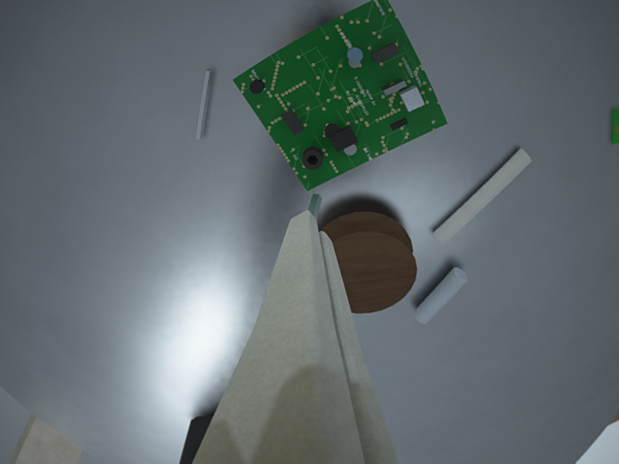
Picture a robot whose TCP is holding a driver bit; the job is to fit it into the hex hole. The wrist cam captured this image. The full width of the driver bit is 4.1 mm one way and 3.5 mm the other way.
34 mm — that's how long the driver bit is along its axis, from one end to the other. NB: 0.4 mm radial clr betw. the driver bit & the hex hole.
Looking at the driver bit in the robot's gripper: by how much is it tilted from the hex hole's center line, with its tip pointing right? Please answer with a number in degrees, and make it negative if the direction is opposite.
6
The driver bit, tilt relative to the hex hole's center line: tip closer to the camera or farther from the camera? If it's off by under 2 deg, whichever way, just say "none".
closer
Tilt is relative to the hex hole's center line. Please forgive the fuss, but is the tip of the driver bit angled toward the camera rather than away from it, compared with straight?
Yes
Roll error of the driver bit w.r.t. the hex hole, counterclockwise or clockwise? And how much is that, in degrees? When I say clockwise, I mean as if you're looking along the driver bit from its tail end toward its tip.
Hard to tell from this view: probably between 19 deg clockwise and 9 deg counterclockwise. I'd look again from closer, or from another side.
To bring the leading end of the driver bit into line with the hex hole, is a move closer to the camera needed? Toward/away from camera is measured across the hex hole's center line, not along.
no
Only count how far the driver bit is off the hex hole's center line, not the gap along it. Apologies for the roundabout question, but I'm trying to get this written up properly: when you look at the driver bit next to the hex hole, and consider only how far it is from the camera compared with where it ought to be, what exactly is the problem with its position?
It's too close to the camera
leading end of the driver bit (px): (316, 197)
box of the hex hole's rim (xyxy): [307, 155, 317, 164]
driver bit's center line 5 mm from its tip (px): (313, 206)
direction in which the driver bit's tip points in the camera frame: [0.17, -0.65, 0.74]
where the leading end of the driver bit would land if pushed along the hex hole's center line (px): (319, 156)
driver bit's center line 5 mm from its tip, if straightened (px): (315, 204)
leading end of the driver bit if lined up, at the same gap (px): (307, 202)
